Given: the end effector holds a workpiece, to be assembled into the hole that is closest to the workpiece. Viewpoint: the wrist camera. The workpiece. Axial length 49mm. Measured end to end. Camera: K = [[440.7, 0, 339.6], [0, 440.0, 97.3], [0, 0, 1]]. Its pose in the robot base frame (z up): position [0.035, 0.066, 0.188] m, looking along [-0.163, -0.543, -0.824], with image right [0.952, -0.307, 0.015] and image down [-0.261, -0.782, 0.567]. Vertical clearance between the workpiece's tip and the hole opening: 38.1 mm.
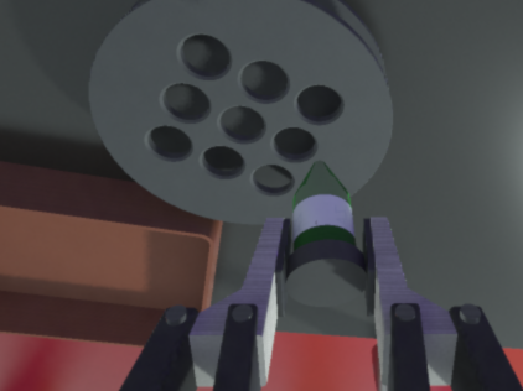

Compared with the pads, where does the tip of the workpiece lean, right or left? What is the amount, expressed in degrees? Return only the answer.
4° left
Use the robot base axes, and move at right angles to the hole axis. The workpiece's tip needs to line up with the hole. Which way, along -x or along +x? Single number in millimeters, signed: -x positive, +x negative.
+1
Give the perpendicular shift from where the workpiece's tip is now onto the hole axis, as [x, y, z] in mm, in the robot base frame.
[-0.8, 1.0, 0.0]
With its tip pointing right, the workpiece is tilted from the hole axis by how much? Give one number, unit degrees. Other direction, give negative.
-4
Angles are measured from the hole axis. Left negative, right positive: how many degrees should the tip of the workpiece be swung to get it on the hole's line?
4°
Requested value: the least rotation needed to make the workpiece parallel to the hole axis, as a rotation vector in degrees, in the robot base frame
[-1, -4, 0]
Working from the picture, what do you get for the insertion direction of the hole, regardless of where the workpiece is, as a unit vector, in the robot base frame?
[0.00, 0.00, -1.00]
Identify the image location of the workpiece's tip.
[319, 165]
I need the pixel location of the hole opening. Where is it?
[318, 105]
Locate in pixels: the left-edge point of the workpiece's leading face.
[312, 165]
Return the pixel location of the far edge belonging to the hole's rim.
[318, 123]
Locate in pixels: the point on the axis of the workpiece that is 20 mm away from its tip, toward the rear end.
[321, 205]
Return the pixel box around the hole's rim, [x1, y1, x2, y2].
[296, 86, 341, 123]
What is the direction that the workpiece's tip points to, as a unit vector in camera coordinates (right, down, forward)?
[-0.08, -0.56, 0.82]
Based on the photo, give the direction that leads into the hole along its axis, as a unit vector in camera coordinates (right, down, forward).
[-0.01, -0.57, 0.82]
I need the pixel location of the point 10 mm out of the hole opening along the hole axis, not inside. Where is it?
[318, 118]
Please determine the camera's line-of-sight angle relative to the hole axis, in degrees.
36
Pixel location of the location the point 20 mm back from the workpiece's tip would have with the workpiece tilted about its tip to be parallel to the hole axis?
[317, 205]
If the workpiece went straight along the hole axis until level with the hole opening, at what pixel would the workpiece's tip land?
[321, 106]
